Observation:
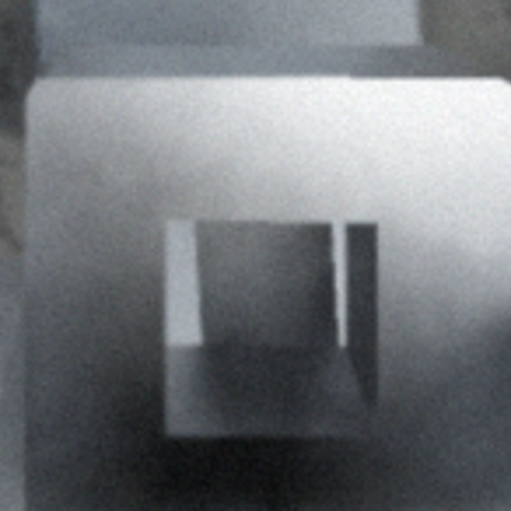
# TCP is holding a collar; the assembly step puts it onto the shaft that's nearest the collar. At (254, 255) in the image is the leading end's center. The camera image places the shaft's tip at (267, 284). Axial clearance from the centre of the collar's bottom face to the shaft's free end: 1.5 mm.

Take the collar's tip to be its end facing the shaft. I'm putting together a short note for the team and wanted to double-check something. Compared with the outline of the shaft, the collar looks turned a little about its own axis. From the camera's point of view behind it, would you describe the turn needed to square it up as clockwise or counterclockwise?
Counterclockwise

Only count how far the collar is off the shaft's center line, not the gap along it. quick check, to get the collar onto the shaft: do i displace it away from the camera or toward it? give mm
away from the camera, 2.8 mm

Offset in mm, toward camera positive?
2.8 mm

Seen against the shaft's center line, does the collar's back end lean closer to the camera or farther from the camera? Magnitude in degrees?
0°

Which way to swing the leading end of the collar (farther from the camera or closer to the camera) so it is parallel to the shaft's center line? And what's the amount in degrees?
0°
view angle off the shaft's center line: 18°
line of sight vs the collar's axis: 17°
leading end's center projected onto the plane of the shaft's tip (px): (253, 249)
